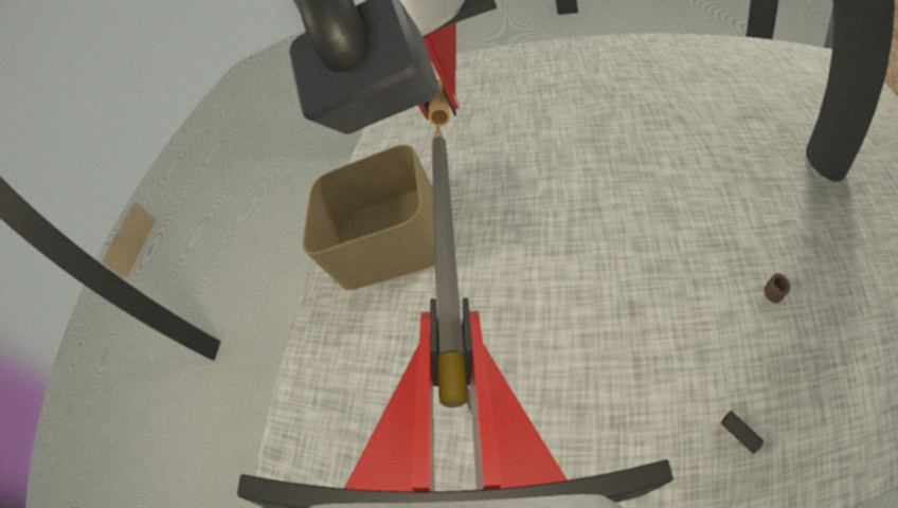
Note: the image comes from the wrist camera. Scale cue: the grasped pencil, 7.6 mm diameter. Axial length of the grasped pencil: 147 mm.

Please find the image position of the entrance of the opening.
(439, 117)
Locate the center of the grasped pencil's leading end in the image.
(437, 126)
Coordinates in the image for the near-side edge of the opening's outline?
(439, 109)
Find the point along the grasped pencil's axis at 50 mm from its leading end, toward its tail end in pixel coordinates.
(440, 179)
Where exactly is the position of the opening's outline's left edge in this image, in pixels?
(431, 117)
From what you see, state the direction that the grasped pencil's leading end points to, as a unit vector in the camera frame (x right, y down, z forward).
[-0.05, -0.73, 0.68]
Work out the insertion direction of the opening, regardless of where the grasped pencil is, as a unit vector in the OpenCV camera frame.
[-0.03, -0.72, 0.70]
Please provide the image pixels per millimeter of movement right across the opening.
1.9
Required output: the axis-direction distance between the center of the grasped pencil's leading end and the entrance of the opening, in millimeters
3.7 mm
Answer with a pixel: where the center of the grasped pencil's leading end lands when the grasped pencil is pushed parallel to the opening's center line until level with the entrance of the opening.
(437, 123)
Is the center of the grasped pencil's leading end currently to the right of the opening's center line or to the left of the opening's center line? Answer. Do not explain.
Left
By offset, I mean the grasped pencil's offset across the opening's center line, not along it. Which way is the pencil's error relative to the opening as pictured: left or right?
Left
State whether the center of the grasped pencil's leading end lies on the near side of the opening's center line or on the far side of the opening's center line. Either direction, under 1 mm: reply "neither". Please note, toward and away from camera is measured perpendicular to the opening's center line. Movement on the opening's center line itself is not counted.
Far side
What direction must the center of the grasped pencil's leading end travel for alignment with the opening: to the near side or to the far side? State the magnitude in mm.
Near side, 3.9 mm
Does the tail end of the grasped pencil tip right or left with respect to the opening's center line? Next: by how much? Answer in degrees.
Right, 1°
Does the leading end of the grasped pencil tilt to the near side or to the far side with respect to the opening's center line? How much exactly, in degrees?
Near side, 1°
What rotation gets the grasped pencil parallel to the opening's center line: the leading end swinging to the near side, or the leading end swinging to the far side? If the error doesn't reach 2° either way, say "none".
none
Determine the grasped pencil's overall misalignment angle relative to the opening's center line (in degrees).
2°
